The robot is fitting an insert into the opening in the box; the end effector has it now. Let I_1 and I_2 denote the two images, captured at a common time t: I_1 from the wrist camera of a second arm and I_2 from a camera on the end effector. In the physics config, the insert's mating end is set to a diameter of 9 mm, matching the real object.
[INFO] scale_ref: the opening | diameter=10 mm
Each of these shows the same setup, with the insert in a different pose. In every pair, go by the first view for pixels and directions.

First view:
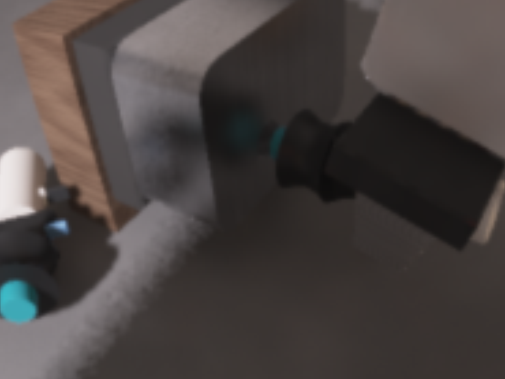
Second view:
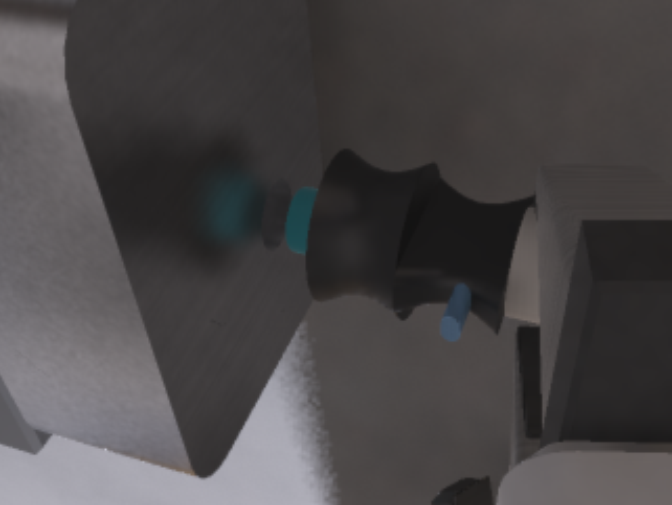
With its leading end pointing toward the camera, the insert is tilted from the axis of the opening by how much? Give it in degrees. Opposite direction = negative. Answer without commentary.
0
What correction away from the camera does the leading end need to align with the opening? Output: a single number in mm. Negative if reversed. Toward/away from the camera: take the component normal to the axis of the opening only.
0.0
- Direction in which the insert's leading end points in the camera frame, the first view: [-0.89, -0.29, 0.36]

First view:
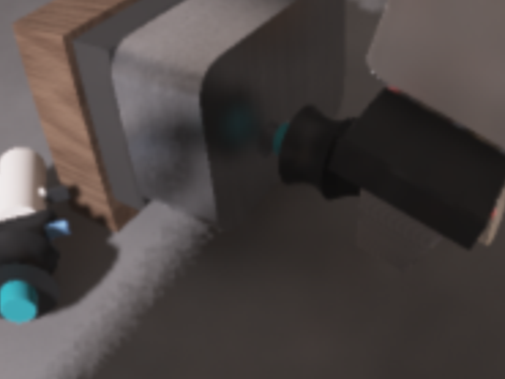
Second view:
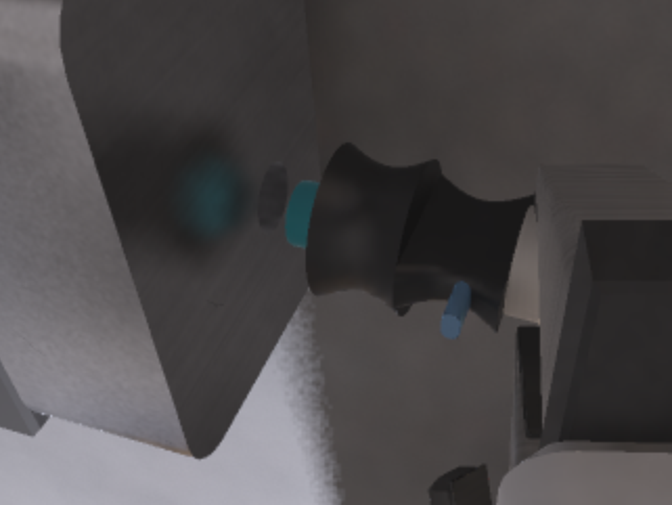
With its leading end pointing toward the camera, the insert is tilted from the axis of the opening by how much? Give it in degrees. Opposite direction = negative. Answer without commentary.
-1
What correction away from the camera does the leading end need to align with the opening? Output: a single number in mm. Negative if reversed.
1.3
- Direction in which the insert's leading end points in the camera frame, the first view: [-0.87, -0.31, 0.38]

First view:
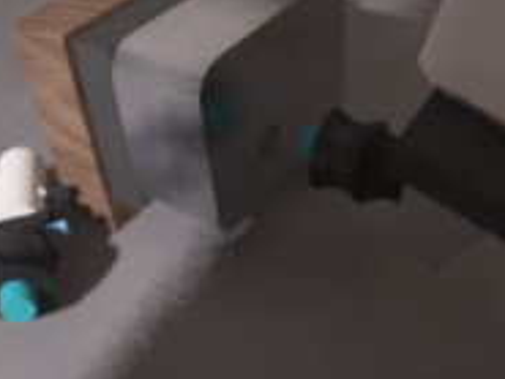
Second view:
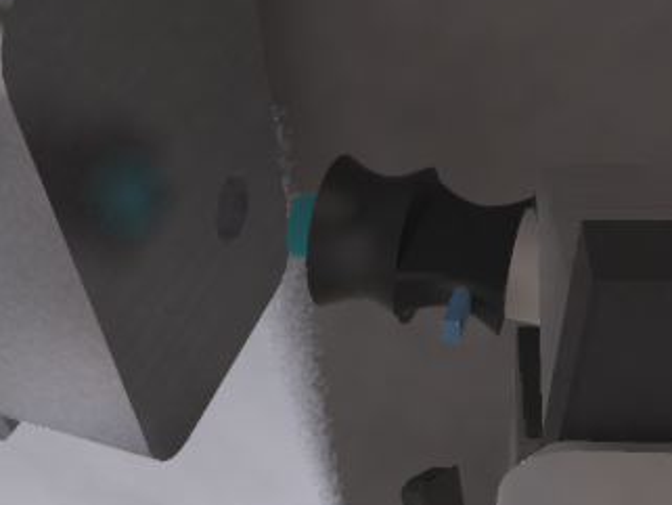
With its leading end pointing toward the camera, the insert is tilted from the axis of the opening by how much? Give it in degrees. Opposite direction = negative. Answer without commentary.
1
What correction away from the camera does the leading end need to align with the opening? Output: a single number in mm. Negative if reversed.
0.6
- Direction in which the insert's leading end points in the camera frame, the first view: [-0.89, -0.29, 0.35]

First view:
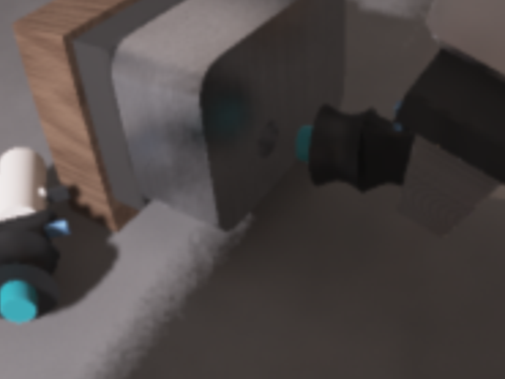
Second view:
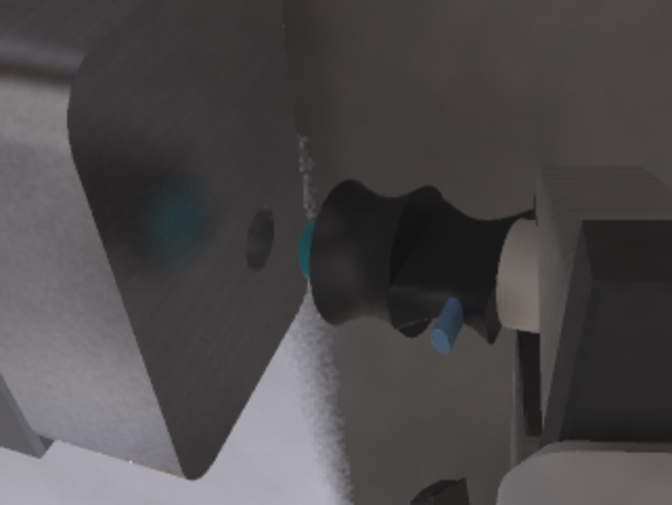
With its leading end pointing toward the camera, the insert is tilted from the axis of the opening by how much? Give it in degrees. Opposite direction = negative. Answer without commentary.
4
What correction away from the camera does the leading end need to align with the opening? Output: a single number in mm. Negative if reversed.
-0.3
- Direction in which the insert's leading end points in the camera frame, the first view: [-0.95, -0.12, 0.28]
